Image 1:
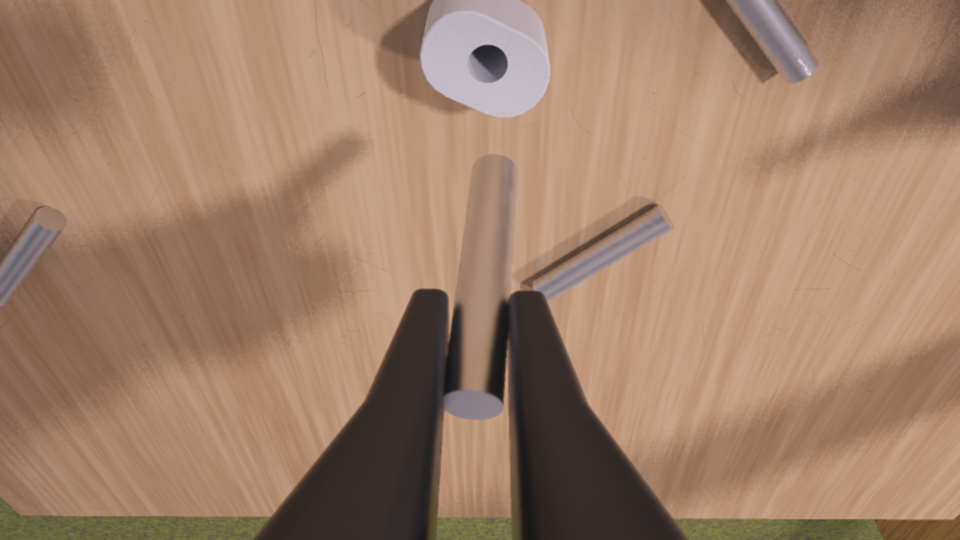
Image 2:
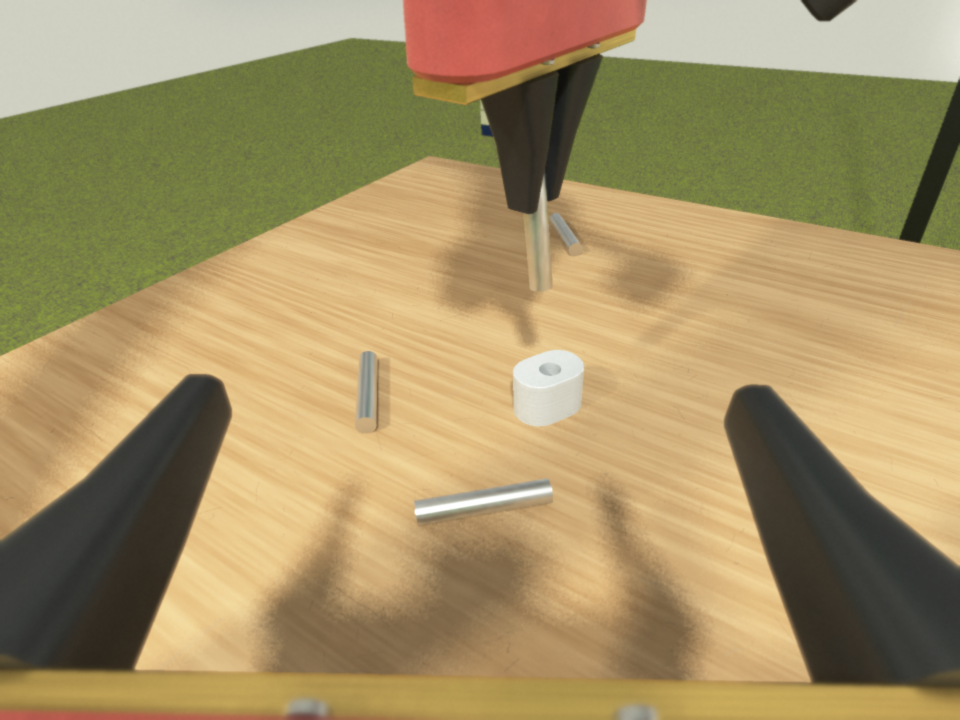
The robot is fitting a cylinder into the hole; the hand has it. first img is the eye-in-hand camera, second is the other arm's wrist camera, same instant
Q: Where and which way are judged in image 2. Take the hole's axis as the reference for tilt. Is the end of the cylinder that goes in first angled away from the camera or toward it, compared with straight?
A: toward
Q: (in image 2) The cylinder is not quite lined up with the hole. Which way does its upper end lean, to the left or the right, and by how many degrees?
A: To the left, 5.3°
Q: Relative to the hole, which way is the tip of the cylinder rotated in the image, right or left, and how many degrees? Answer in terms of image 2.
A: Right, 5.3 degrees
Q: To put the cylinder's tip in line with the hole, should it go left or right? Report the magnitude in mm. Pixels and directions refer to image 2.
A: 5.2 mm right
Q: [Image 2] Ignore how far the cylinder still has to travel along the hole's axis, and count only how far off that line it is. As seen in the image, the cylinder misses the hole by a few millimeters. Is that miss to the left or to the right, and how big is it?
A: To the left, 5.2 mm
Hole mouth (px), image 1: x=487, y=64
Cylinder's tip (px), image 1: x=494, y=172
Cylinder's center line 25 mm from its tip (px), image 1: x=486, y=255
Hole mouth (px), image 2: x=550, y=369
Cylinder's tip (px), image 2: x=541, y=287
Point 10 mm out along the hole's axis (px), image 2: x=550, y=352
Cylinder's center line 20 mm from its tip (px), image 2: x=538, y=245
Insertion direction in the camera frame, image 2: [0.04, 0.81, 0.58]
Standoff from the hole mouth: 45.7 mm
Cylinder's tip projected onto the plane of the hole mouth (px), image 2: x=539, y=367
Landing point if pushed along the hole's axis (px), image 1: x=494, y=81
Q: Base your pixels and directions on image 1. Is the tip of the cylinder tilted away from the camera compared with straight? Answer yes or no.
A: no
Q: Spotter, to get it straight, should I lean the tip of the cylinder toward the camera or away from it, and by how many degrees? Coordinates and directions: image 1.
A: Away from the camera, 8.2°
